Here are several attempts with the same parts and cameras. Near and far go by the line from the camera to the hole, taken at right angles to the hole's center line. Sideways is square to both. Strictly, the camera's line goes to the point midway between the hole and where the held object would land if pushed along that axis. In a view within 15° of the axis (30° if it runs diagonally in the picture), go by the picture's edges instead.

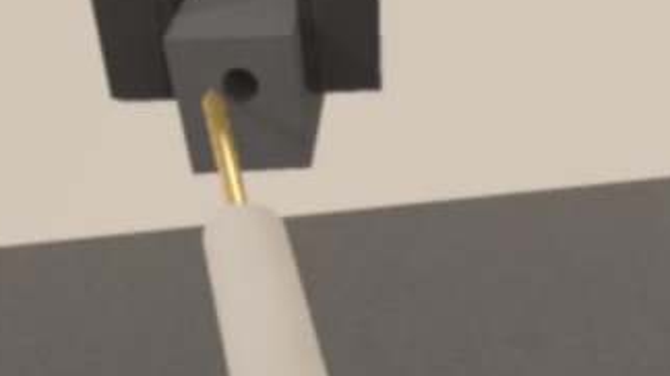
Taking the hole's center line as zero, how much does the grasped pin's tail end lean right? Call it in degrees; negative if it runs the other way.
14
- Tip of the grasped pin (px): (209, 89)
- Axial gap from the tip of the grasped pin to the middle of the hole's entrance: 0.2 mm

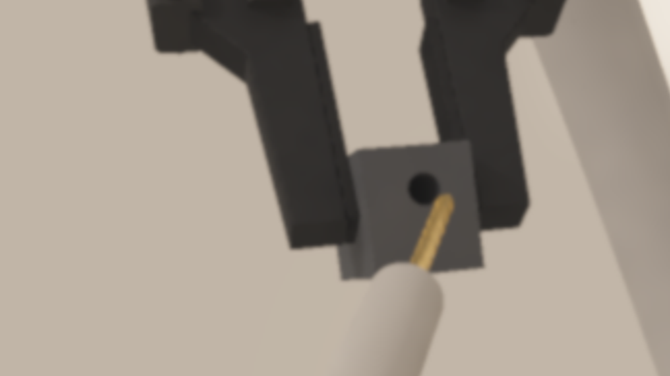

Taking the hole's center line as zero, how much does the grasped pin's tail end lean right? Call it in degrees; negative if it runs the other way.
-20
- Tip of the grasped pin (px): (448, 194)

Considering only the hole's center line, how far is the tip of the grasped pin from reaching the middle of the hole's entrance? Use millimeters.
Can't tell exactly when looking along the axis: about 0 to 14 mm. A look from the side would settle it.

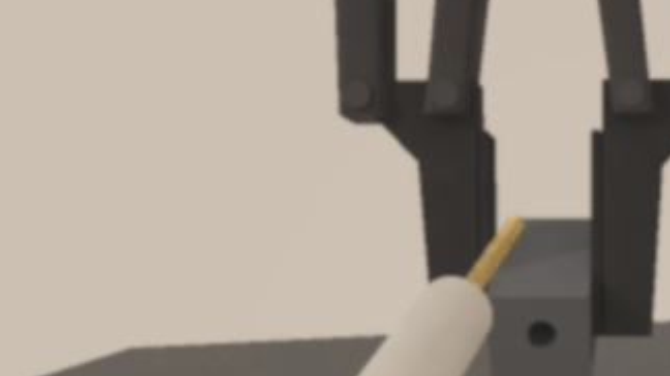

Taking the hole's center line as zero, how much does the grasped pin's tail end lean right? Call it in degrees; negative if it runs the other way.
-7
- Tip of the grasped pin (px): (519, 216)
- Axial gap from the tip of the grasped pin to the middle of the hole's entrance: 7.8 mm

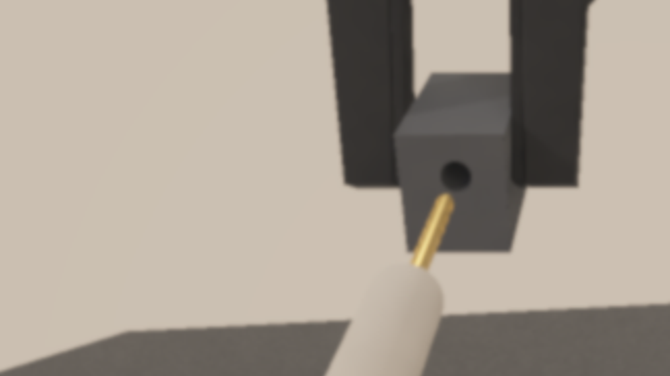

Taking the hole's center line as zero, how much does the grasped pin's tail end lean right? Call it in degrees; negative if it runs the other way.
0
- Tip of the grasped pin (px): (448, 194)
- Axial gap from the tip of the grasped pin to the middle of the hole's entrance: 8.8 mm

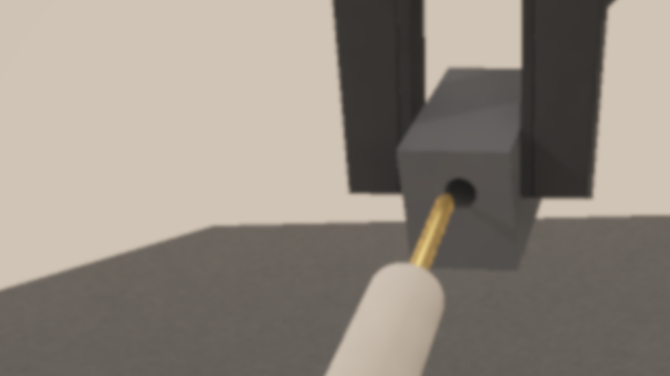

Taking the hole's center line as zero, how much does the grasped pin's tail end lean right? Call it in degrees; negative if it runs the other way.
2
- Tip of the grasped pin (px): (448, 194)
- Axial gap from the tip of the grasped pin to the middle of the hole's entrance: 0.2 mm

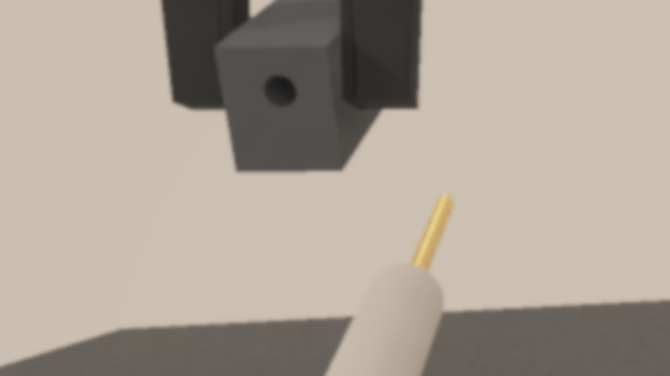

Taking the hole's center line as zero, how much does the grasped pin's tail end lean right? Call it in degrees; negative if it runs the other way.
0
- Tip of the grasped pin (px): (448, 194)
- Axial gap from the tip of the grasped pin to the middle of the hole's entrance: 11.1 mm

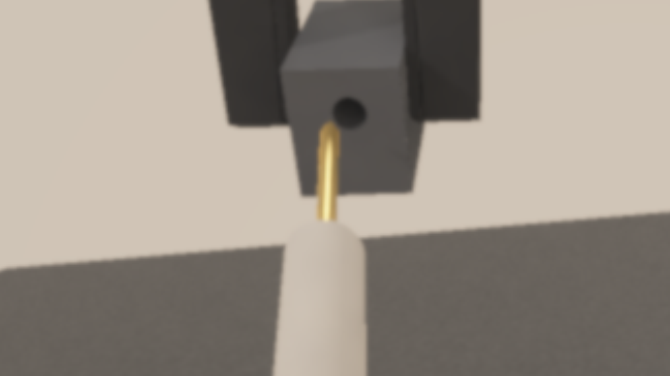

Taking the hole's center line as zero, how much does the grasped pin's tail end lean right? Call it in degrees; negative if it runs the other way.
7
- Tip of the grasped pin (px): (330, 122)
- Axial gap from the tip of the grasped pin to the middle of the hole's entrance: 3.3 mm

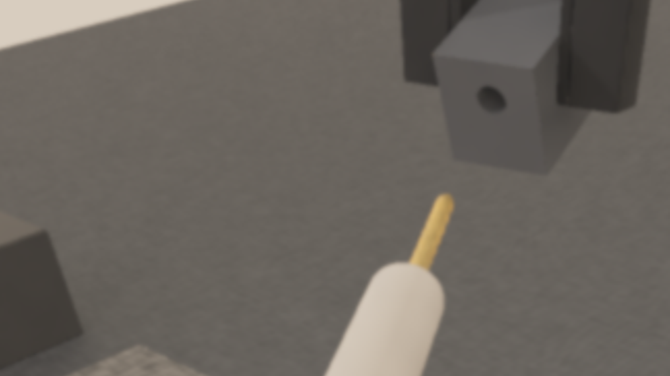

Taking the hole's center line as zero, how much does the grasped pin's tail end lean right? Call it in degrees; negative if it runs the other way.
5
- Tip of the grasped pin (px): (448, 194)
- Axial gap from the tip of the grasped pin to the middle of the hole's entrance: 17.7 mm
